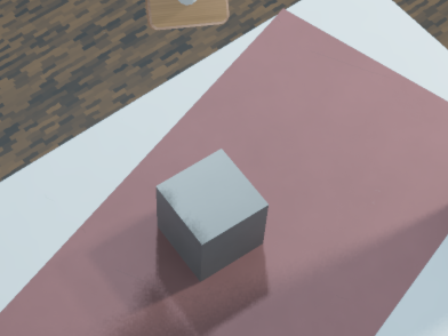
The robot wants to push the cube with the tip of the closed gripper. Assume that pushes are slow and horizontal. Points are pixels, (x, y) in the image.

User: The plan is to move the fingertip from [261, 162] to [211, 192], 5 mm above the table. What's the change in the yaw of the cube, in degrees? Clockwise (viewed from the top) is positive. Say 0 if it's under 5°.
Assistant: -6
